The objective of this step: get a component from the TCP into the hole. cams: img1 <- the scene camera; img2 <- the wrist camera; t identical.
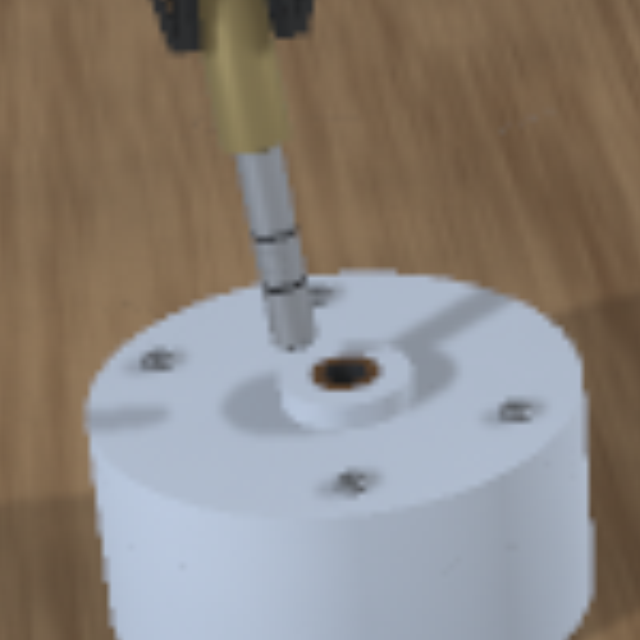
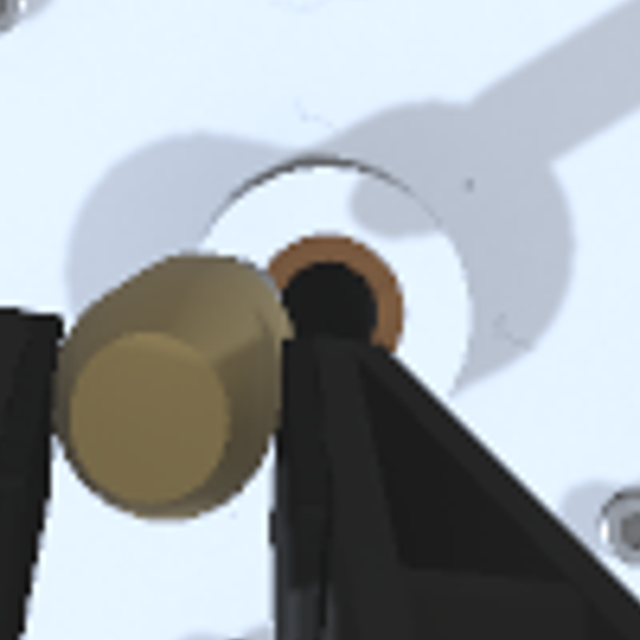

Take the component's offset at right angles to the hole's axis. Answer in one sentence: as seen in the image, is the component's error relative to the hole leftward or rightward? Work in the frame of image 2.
Its error is leftward.

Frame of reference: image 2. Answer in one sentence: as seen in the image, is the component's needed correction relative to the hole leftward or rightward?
Its needed correction is rightward.

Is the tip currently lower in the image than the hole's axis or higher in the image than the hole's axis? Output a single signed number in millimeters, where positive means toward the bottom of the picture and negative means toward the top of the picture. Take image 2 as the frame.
-1

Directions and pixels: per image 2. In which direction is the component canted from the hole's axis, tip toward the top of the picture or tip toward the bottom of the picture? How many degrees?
8° down

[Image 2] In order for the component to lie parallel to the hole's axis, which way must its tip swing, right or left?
left

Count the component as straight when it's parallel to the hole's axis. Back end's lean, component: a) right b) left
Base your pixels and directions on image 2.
b
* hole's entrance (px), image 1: [345, 372]
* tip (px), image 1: [296, 344]
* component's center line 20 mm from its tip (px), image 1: [269, 209]
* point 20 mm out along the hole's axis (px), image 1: [334, 244]
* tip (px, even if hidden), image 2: [233, 308]
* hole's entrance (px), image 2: [328, 312]
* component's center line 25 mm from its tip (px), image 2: [205, 344]
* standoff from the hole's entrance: 5 mm
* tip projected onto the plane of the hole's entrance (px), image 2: [232, 290]
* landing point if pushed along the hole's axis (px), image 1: [299, 377]
